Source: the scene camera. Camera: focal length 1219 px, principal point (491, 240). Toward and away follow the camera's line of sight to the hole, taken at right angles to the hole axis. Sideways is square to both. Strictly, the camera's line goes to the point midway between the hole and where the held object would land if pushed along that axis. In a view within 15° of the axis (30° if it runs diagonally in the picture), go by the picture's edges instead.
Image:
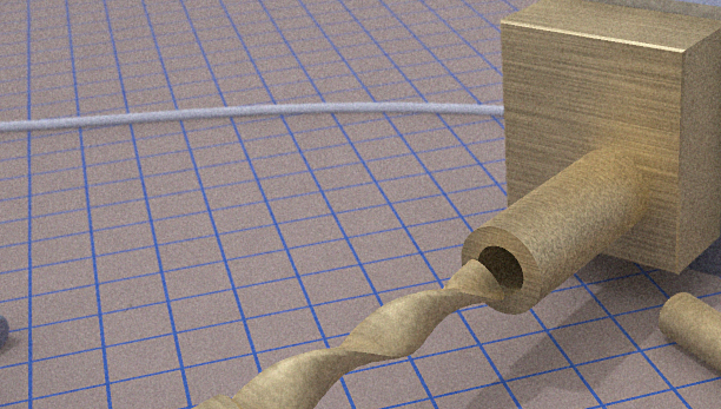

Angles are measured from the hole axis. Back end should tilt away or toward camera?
toward
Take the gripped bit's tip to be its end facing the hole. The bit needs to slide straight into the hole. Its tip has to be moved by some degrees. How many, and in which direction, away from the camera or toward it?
6 degrees, away from the camera.
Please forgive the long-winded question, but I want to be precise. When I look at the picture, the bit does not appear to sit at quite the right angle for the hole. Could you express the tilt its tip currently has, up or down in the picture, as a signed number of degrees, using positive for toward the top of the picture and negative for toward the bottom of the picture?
-6°
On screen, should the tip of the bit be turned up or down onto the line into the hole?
up
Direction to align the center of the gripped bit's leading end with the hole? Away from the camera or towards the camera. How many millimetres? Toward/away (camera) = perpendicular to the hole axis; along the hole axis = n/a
3.8 mm towards
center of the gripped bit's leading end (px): (486, 279)
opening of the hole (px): (500, 271)
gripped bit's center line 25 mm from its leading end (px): (397, 329)
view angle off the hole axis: 44°
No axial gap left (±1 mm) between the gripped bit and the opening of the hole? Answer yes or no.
yes
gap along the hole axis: 0.8 mm
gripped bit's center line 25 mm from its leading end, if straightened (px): (411, 335)
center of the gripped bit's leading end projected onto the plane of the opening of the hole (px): (488, 277)
